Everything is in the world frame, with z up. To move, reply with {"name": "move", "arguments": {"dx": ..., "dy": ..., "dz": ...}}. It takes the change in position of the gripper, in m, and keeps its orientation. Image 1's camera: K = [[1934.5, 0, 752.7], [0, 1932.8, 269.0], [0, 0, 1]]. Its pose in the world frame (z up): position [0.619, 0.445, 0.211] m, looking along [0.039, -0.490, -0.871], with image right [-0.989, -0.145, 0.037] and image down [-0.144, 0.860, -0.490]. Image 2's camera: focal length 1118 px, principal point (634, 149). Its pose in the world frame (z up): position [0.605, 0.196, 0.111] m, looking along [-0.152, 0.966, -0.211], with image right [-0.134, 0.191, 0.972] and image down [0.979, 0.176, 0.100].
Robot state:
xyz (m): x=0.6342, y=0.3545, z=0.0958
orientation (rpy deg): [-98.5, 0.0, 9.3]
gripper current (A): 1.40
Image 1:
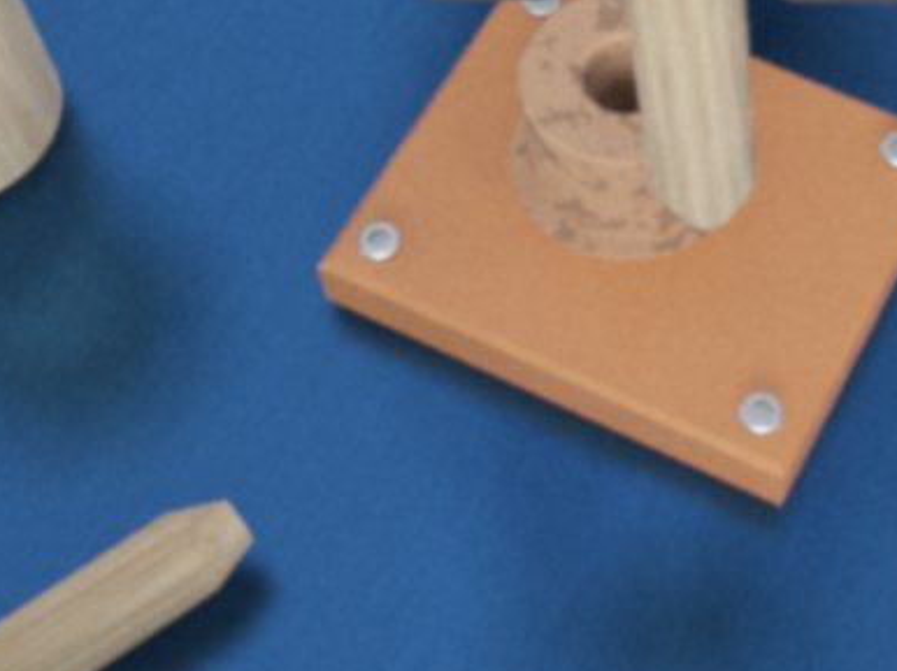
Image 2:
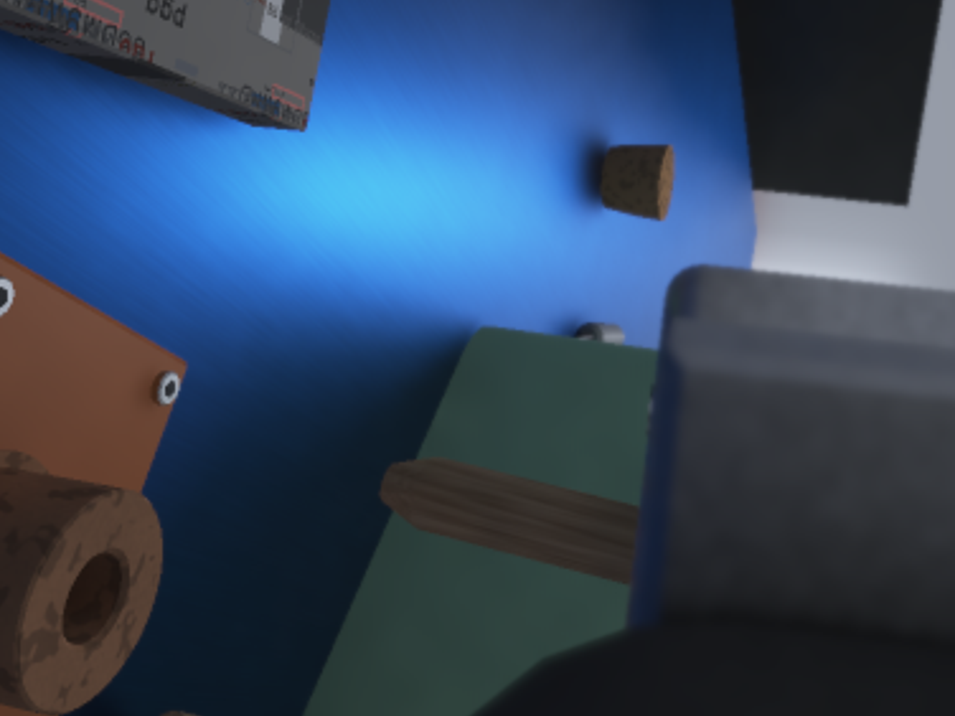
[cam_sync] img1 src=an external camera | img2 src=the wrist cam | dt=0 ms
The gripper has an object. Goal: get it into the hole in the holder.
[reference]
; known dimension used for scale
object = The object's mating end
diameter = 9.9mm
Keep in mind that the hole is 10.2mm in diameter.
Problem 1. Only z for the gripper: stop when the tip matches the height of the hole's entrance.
{"name": "move", "arguments": {"dx": 0.0000, "dy": 0.0000, "dz": -0.0217}}
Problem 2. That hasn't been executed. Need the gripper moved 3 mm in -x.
{"name": "move", "arguments": {"dx": -0.0030, "dy": 0.0000, "dz": 0.0000}}
